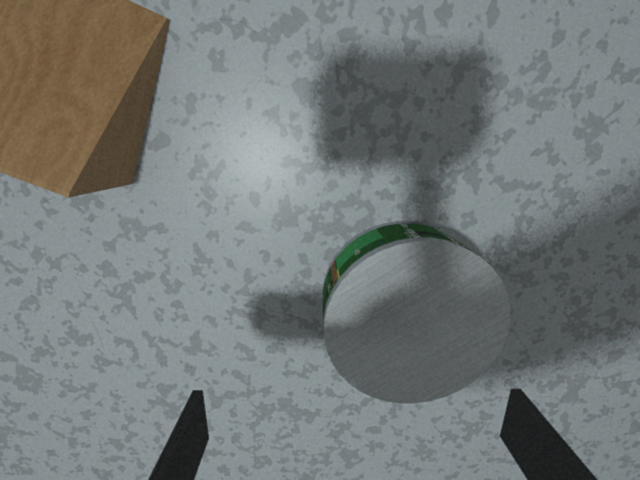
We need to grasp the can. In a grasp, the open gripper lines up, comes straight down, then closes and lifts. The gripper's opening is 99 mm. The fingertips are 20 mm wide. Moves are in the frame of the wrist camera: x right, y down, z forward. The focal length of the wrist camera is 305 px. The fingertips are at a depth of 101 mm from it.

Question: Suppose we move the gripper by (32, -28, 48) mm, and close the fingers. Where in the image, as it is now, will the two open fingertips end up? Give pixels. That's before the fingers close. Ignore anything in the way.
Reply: (308, 299) and (509, 299)

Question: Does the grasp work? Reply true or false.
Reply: true
